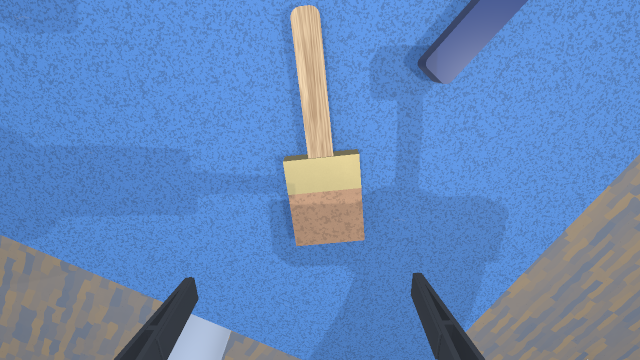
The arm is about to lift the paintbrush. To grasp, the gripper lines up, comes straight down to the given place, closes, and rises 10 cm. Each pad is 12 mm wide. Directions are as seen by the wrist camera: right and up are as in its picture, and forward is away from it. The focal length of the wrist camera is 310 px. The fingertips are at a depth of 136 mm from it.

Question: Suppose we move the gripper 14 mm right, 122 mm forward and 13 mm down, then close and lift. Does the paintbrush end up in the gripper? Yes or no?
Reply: No
